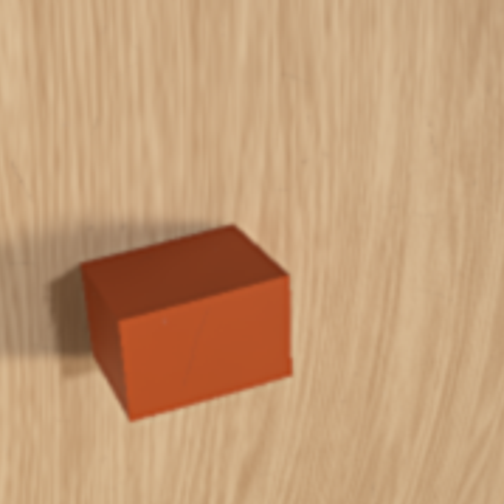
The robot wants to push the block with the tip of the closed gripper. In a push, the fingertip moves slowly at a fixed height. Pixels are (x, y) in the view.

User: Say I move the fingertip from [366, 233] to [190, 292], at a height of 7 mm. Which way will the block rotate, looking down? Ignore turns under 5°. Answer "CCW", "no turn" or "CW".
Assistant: no turn
